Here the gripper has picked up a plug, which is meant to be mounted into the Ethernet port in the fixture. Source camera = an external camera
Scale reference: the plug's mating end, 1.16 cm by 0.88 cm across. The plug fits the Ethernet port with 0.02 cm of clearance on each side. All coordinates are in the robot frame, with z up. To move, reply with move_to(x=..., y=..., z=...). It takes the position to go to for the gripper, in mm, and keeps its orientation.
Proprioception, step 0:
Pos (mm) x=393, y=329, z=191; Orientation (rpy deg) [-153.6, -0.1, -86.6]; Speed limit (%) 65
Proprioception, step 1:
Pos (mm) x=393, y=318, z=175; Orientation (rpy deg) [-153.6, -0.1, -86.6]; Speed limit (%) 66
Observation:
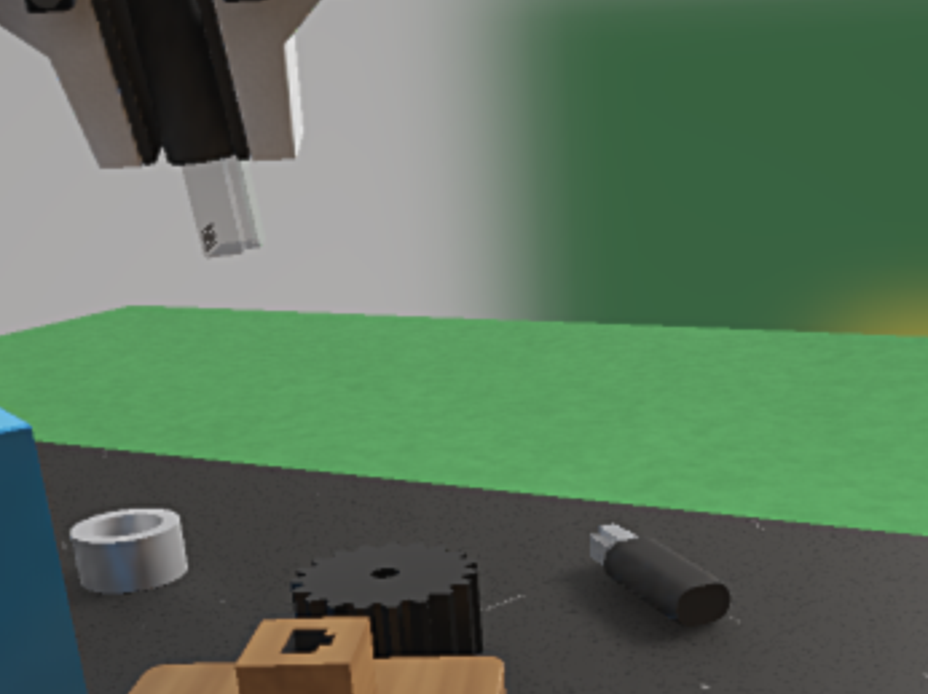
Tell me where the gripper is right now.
x=393, y=318, z=175
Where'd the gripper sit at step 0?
x=393, y=329, z=191
